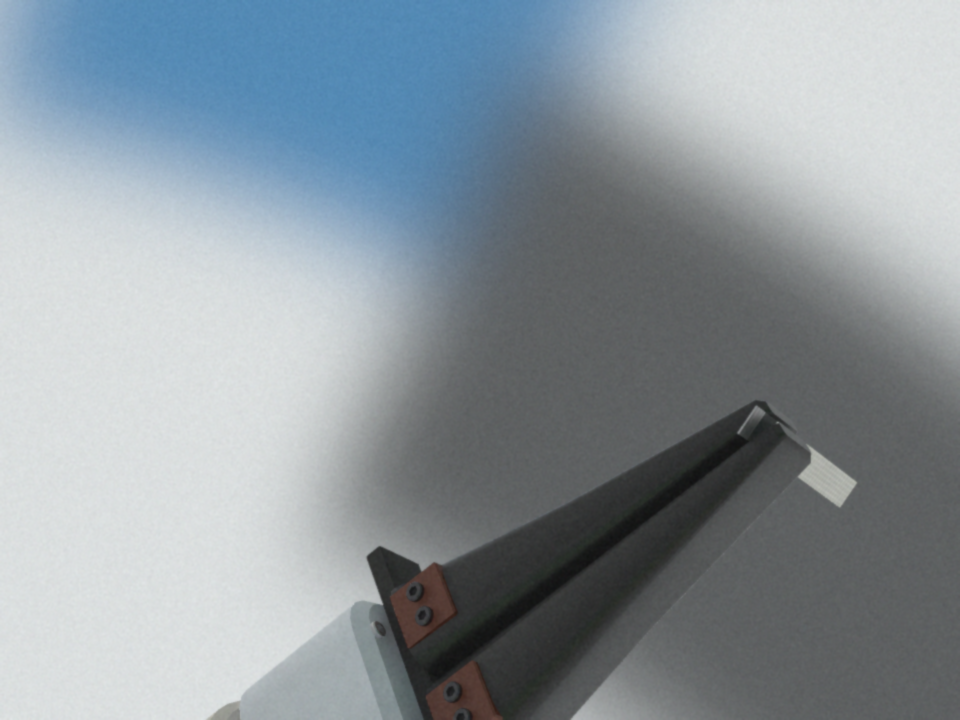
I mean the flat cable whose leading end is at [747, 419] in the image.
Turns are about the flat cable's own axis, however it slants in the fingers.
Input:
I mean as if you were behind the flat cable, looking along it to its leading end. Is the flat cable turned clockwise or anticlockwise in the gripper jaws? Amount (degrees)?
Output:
clockwise, 22°

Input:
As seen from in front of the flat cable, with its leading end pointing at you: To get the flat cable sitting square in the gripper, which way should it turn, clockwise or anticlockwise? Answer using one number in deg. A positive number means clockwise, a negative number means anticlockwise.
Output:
22

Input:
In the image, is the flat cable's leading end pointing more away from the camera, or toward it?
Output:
toward

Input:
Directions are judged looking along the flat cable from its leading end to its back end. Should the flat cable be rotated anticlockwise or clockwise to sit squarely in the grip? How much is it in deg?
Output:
clockwise, 22°
